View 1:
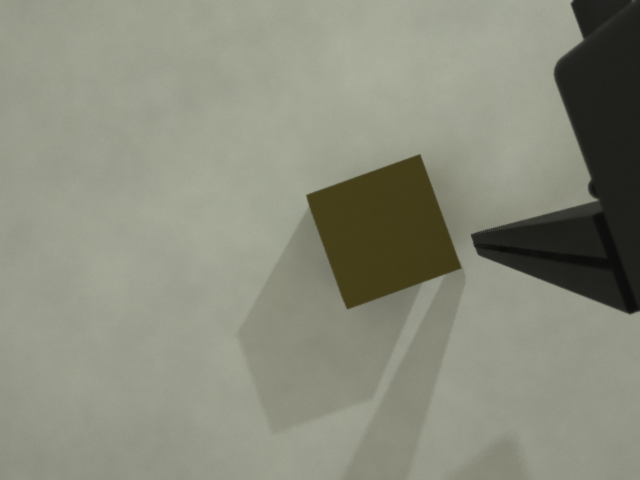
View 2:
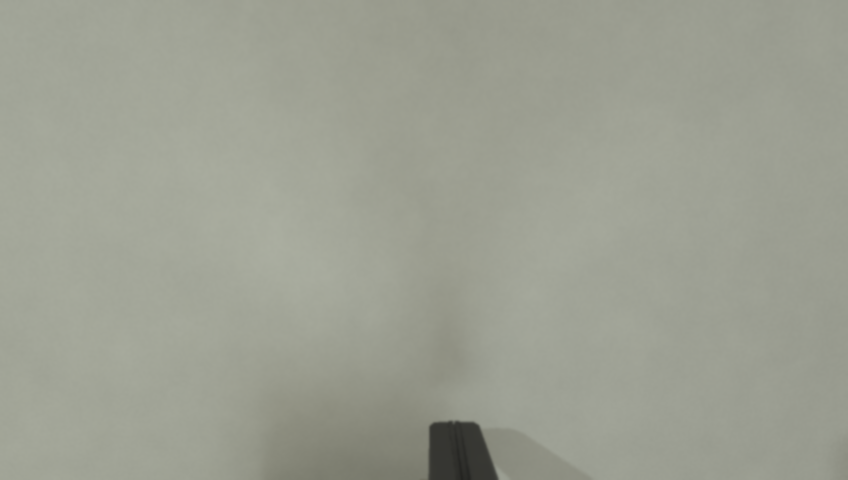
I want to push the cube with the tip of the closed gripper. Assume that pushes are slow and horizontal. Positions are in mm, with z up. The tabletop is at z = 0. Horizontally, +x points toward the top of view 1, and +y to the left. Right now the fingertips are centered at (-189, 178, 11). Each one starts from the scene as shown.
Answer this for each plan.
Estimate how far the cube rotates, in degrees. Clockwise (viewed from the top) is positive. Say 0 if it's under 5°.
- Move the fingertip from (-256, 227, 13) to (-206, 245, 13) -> 17
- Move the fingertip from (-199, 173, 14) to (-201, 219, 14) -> 23
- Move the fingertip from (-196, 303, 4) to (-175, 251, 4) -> 10
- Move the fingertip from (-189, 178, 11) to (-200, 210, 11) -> 17
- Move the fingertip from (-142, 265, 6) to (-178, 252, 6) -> -17
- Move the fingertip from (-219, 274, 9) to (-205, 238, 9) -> -13
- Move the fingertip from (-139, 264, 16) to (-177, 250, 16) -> -16
